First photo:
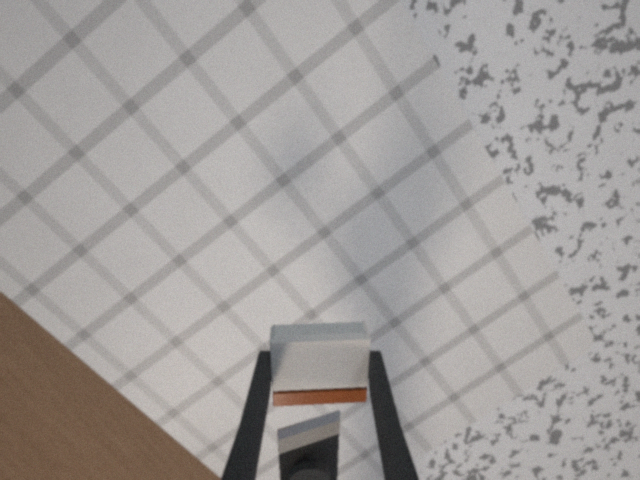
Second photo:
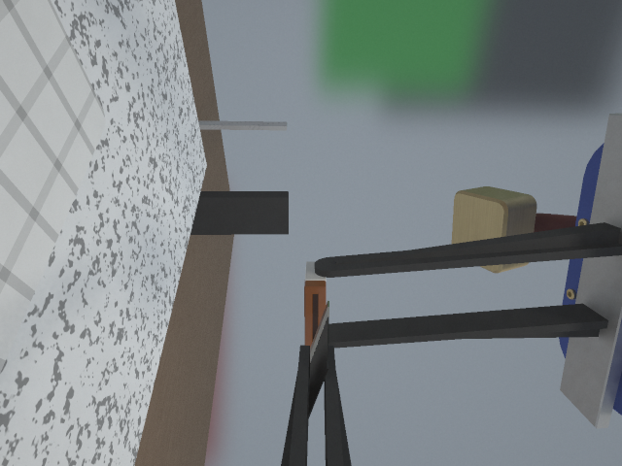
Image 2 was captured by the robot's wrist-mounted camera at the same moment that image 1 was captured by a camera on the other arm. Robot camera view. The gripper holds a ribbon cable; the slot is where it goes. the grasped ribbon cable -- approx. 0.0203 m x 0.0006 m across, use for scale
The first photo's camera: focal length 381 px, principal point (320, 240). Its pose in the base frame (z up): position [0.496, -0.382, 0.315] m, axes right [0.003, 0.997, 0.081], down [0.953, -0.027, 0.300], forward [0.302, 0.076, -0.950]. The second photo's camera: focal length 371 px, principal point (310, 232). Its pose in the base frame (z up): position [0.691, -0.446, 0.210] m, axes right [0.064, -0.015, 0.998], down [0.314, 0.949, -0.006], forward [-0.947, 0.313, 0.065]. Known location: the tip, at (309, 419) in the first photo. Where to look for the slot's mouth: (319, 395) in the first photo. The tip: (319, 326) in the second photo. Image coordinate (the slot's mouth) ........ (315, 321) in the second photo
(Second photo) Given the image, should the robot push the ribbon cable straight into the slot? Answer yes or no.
No. Roll the ribbon cable 17.3 deg anticlockwise, as seen from its rear end. Move the ribbon cable 1.4 mm to the left and 3.1 mm further from the camera. Then guide it straight in.
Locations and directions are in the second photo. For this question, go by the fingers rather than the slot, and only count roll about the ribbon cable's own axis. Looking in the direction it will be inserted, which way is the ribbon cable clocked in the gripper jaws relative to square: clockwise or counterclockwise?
Clockwise
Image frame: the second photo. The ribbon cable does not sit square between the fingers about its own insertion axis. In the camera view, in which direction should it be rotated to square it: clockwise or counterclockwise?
Counterclockwise
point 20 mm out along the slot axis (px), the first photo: (319, 443)
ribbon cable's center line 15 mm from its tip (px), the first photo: (309, 453)
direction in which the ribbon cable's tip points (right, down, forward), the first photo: [0.01, -0.91, -0.41]
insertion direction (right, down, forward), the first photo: [0.00, -0.93, -0.38]
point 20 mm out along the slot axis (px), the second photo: (314, 356)
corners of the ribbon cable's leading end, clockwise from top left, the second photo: (327, 301), (329, 301), (311, 350), (309, 349)
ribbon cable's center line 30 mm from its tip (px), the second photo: (315, 390)
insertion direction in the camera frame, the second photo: [0.02, -0.31, 0.95]
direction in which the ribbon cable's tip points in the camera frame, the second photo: [0.05, -0.31, 0.95]
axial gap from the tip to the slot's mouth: 8.0 mm
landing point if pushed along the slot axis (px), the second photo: (319, 313)
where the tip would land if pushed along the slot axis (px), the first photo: (309, 399)
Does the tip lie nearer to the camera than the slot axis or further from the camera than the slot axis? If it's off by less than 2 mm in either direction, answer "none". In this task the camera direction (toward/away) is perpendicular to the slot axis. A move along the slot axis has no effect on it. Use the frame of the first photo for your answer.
none
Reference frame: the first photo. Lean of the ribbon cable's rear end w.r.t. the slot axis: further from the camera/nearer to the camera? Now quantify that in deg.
further, 1.8 deg
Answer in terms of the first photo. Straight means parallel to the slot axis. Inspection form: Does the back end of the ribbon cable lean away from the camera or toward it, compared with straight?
The back end leans 1.8° away from the camera.
